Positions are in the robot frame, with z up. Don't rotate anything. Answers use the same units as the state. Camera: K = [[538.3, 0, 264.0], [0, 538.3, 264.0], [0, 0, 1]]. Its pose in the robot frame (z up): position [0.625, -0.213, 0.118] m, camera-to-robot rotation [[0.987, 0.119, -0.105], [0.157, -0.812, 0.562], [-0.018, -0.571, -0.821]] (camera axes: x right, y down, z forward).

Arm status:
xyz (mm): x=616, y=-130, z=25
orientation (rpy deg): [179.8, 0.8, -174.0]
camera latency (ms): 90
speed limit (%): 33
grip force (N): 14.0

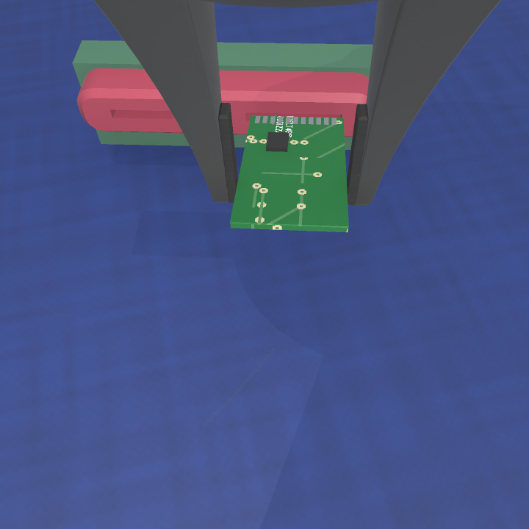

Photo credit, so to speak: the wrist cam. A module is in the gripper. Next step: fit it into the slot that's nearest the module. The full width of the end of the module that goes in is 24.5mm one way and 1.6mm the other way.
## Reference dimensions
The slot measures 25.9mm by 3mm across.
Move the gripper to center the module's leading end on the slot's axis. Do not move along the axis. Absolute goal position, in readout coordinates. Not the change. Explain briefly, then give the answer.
Now at x=616, y=-130, z=25
Move by x=-1, y=0, z=-2
x: 616 - 1 = 615
y: -130 + 0 = -130
z: 25 - 2 = 23
Final answer: x=615, y=-130, z=23
